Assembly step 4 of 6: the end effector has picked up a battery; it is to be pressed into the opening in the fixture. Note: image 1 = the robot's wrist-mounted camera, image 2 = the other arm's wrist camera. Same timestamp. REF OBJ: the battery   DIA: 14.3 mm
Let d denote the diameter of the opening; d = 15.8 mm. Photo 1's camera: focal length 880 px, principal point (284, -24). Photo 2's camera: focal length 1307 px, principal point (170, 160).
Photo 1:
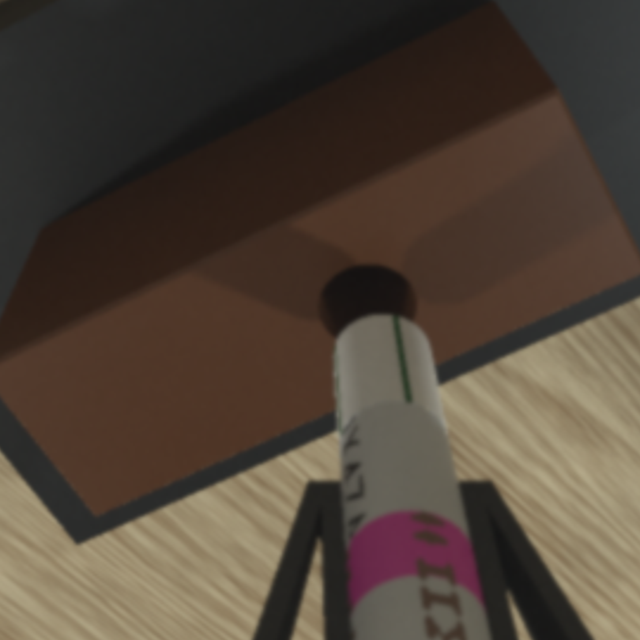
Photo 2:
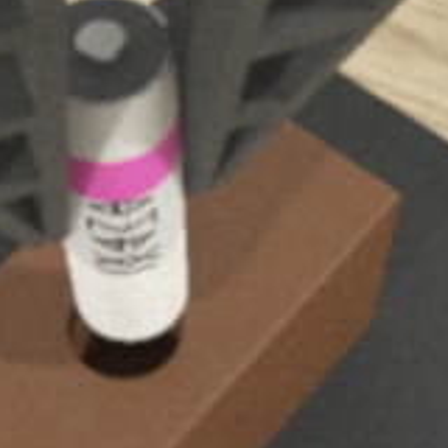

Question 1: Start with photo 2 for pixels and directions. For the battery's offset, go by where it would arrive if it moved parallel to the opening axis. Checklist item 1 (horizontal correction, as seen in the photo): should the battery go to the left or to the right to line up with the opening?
Left
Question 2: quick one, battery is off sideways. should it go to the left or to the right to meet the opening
to the left
